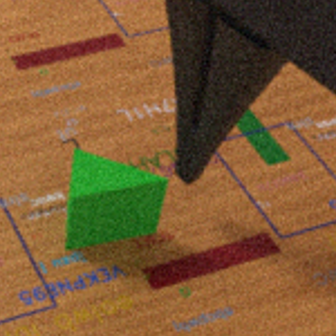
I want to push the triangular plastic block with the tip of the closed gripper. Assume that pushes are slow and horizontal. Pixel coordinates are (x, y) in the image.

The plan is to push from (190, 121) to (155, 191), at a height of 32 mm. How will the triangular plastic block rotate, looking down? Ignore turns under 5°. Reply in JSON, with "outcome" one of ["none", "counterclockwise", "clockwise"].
{"outcome": "clockwise"}
